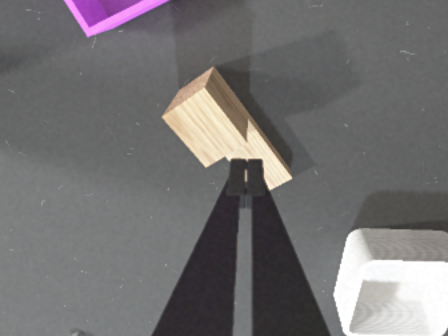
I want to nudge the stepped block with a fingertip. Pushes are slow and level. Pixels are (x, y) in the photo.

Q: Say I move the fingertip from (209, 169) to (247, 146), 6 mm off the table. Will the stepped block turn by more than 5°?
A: Yes.
